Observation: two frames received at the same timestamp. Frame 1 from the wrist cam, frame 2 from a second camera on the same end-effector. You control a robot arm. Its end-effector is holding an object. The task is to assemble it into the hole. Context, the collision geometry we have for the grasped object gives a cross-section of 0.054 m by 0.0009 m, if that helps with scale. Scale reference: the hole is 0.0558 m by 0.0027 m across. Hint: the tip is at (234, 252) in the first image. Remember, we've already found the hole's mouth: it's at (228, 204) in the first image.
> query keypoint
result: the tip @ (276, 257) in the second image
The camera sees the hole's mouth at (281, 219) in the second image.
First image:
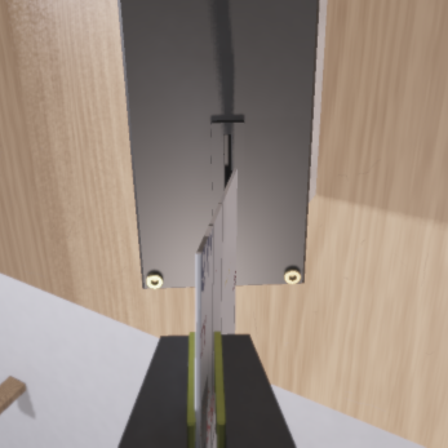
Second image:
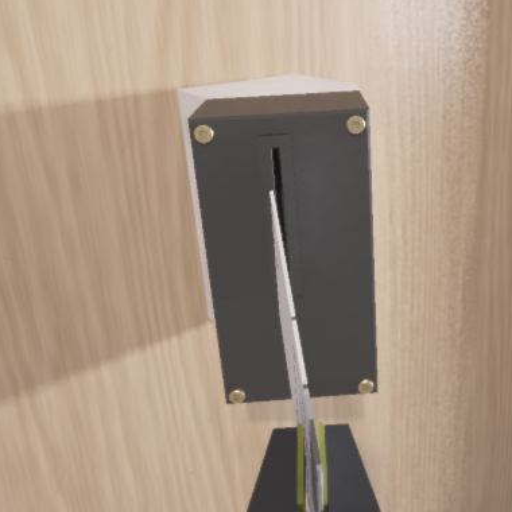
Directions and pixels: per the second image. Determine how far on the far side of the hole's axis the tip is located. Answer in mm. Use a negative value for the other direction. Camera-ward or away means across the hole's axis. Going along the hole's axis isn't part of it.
0.8

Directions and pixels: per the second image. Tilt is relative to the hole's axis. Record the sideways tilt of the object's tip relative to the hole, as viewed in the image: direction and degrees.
Left, 10°

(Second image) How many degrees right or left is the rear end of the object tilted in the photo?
10° right.

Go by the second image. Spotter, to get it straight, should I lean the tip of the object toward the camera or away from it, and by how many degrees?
Away from the camera, 16°

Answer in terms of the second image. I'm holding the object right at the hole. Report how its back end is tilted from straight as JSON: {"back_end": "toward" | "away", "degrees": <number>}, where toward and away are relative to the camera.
{"back_end": "away", "degrees": 16}

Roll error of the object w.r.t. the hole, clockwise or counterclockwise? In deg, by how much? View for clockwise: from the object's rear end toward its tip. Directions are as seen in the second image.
Clockwise, 1°
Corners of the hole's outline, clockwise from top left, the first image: (224, 135), (231, 134), (232, 267), (225, 267)
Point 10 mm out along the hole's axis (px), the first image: (230, 218)
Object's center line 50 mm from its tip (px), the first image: (219, 320)
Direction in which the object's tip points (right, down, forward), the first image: [0.10, -0.10, 0.99]
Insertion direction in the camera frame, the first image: [-0.03, -0.39, 0.92]
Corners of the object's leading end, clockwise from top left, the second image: (270, 194), (273, 194), (282, 311), (279, 312)
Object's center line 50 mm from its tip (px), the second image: (297, 389)
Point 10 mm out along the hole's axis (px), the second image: (280, 230)
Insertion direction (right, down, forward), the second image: [-0.05, -0.32, 0.95]
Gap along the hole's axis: 31.5 mm
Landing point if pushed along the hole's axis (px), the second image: (280, 221)
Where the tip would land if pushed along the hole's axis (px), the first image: (229, 202)

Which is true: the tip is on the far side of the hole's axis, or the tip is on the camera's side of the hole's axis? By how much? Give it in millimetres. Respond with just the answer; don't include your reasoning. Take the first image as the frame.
Camera's side, 0.7 mm

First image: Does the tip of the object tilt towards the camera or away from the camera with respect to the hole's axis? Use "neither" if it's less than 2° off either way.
Away

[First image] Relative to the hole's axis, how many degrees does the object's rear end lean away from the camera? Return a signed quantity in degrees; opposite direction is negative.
-18

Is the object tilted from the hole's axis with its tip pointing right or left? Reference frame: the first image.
Right
